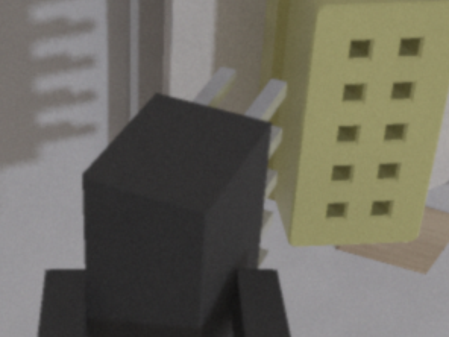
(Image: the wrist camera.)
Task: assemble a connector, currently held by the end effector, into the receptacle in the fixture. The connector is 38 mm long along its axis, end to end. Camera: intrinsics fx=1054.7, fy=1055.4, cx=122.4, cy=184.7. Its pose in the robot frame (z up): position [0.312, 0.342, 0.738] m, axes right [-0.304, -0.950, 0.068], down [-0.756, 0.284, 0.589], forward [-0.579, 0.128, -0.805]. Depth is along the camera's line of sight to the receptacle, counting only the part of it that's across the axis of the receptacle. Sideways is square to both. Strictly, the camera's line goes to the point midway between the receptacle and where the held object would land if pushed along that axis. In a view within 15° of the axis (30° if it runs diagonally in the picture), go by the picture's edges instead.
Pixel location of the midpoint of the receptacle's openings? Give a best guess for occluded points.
(371, 134)

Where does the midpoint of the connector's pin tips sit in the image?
(245, 168)

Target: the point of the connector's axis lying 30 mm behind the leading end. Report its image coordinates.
(166, 282)

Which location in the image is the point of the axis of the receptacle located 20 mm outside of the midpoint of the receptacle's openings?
(405, 207)

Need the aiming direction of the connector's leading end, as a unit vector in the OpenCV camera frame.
[0.45, -0.53, 0.72]

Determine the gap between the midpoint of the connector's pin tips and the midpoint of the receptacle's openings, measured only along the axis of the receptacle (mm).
9 mm

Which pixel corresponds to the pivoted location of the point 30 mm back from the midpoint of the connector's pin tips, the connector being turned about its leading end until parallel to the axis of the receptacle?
(281, 297)

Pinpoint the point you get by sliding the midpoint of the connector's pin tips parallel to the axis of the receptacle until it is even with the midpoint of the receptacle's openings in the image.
(237, 137)

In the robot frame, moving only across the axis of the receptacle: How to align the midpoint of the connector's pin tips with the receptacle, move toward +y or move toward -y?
-y

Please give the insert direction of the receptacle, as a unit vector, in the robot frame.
[0.00, 0.00, -1.00]

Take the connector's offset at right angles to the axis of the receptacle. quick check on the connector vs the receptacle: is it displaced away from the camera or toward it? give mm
toward the camera, 9 mm

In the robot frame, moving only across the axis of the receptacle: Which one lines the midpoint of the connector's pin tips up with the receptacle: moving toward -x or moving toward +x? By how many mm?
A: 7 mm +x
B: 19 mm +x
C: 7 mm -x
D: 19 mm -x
C

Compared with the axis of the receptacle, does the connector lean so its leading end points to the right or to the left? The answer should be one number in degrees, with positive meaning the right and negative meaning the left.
+28

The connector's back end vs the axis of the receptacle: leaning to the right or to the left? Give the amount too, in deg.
left, 28°

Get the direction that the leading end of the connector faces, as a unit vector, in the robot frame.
[-0.15, -0.49, -0.86]

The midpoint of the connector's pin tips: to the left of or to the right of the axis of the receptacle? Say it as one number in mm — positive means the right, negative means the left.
-21

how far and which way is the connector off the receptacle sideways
21 mm left

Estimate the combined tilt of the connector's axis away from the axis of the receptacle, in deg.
31°
